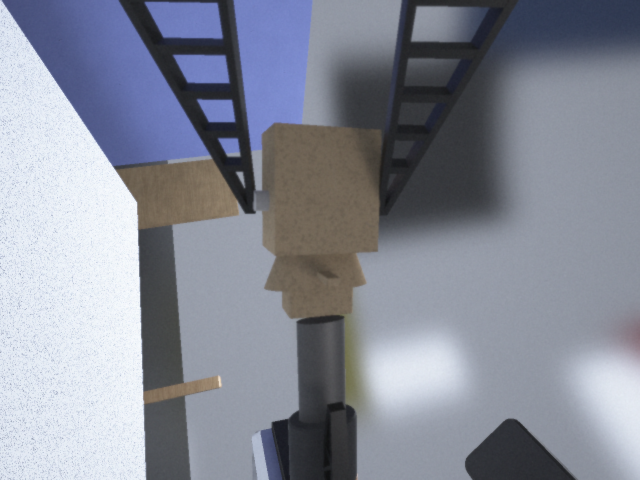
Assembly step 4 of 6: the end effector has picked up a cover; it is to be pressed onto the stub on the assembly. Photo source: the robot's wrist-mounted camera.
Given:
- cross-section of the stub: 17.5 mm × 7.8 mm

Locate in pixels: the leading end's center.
[316, 310]
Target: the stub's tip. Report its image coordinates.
[320, 319]
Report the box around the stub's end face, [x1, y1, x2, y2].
[296, 314, 344, 324]
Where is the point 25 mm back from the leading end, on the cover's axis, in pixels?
[317, 240]
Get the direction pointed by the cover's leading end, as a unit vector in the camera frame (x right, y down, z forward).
[-0.01, 0.99, 0.13]
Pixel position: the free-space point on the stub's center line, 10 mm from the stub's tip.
[320, 291]
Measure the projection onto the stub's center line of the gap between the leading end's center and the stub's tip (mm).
3 mm
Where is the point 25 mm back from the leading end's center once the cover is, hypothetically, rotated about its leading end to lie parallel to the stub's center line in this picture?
[315, 240]
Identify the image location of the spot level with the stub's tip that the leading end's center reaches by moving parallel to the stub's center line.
[316, 317]
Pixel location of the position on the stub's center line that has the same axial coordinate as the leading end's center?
[320, 312]
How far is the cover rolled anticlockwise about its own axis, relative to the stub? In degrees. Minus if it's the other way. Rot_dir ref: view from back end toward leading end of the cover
1
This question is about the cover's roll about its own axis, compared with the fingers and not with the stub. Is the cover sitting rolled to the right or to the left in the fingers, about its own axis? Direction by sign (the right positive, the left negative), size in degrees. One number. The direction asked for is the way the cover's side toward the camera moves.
18
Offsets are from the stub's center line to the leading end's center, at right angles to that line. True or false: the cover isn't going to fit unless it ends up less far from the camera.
True
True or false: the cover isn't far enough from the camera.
False
